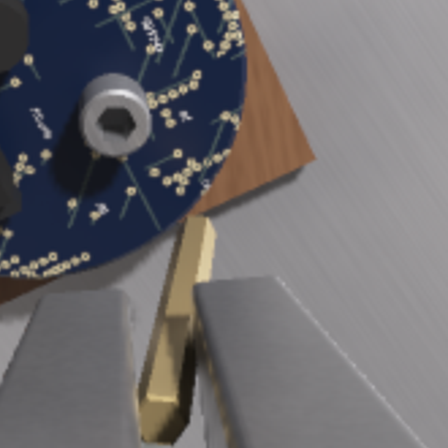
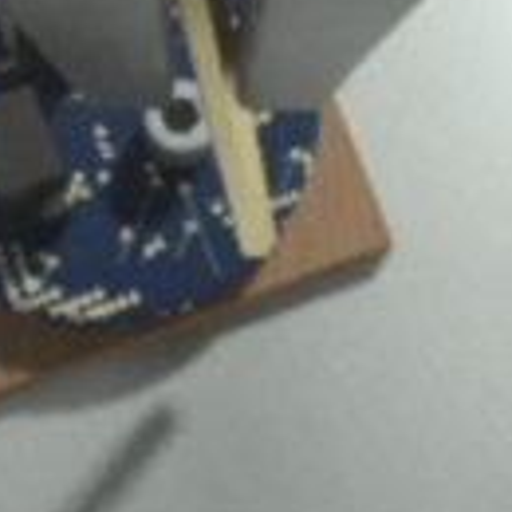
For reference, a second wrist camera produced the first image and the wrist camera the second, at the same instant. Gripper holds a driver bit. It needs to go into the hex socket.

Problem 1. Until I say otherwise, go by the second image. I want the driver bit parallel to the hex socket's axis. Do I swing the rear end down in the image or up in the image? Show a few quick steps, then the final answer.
Tip at (256, 240)
30 mm back along its center line: (224, 101)
If it were straight, that would be at (277, 162)
The difference has a component of 62.4 px up in the image
At about 11.89 px/mm, that's 62.4 / 11.89 = 5.2 mm
Its rear end leans asin(5.2 / 30) = 10° that way, so its tip points down in the image
Final answer: down
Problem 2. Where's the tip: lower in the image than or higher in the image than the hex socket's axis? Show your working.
Tip at (256, 240), hex socket at (180, 115)
Gap along the axis ≈ 0.5 mm
Pushed straight in, it lands at (256, 241)
Its miss has a component of 125.2 px down in the image
Scale that way ≈ 9.98 px/mm
Offset = 125.2 / 9.98 = 12.5 mm
Final answer: lower
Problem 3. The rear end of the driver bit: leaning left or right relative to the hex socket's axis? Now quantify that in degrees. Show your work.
Tip at (256, 240)
30 mm back along its center line: (224, 101)
If it were straight, that would be at (277, 162)
The difference has a component of 52.2 px left
At about 12.17 px/mm, that's 52.2 / 12.17 = 4.3 mm
Its rear end leans asin(4.3 / 30) = 8° that way, so its tip points right
Final answer: left, 8°
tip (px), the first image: (196, 231)
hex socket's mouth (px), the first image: (115, 124)
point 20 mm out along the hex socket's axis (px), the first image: (127, 199)
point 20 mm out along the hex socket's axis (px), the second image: (183, 52)
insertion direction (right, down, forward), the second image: [-0.02, 0.11, 0.99]
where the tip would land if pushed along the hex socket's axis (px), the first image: (196, 229)
